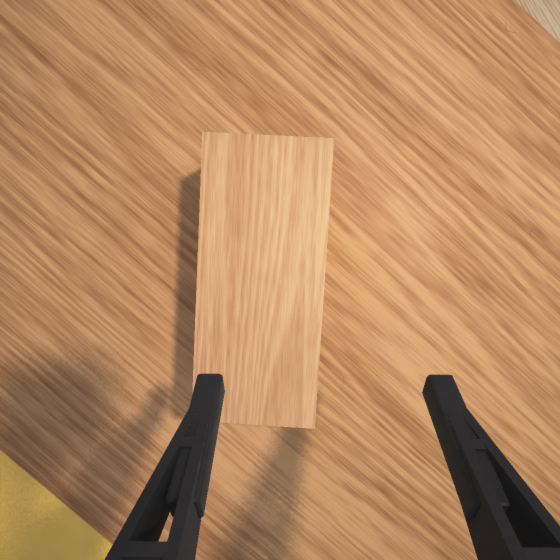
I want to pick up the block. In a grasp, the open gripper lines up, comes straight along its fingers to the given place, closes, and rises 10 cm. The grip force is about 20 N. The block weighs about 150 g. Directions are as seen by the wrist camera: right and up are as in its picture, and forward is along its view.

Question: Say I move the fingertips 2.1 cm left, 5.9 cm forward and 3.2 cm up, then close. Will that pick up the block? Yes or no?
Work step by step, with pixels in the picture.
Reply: Open fingertips: (197, 278) and (329, 277)
Their height above the table: 2.0 cm
Way in: clear.
The fingers overlap it by 2.7 cm from their tips.
Width at the pads: 5.2 cm
Once gripped, the pads press on it head-on.
Weight: about 150 g
Center of mass: (263, 280)
The pads can hold that.
Answer: Yes
